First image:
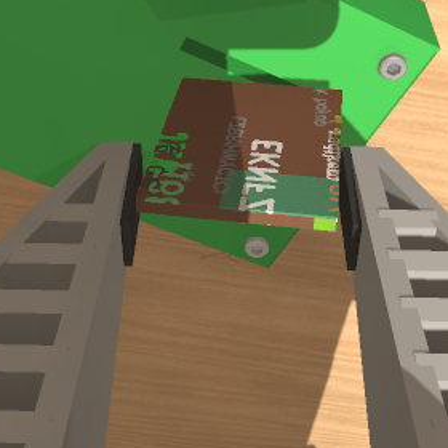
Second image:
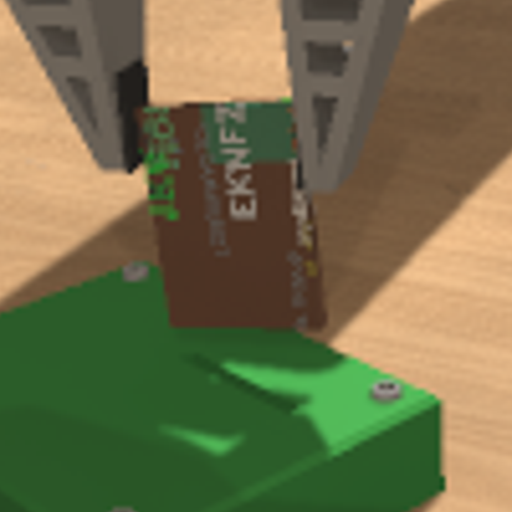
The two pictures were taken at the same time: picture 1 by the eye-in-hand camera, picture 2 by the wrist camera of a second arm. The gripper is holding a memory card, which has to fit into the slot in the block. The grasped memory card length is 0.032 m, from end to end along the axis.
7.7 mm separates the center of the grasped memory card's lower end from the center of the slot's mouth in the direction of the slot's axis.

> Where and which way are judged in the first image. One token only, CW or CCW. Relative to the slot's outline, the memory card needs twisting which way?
CW
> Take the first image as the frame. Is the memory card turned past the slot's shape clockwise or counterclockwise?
counterclockwise
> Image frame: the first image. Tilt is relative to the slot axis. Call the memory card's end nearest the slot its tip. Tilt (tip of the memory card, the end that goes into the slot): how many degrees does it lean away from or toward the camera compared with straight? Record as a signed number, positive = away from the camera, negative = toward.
7°
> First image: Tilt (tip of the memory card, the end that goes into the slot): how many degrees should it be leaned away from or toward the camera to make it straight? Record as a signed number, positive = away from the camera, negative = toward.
-7°
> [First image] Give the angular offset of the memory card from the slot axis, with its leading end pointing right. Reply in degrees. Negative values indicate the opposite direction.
6
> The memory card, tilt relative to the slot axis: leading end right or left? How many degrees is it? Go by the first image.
6 degrees right
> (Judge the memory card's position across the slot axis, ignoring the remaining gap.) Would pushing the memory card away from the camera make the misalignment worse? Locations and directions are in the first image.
No
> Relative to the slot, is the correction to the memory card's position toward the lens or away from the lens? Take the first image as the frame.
Away from the lens
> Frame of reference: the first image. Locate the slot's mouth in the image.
[252, 73]
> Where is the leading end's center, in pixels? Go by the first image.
[261, 89]
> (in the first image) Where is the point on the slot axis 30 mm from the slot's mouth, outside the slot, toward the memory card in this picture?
[253, 201]
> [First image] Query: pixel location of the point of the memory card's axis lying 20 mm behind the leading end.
[246, 160]
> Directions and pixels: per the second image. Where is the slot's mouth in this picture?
[237, 381]
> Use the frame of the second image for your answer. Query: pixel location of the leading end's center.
[248, 326]
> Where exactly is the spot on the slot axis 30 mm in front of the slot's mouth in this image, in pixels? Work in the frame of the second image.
[219, 185]
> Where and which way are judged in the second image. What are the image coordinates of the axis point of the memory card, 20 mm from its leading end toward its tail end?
[228, 189]
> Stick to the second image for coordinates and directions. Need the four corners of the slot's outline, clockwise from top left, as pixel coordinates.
[178, 357], [192, 351], [300, 406], [285, 413]
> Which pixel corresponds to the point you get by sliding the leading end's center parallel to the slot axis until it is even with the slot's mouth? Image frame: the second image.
[252, 374]
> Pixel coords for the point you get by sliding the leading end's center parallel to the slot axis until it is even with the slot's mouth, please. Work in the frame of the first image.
[260, 61]
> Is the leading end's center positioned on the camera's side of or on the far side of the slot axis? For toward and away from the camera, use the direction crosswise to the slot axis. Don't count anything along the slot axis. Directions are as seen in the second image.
far side
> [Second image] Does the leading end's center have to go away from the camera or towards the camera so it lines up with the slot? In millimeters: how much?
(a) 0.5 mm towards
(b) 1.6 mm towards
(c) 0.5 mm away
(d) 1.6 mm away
b
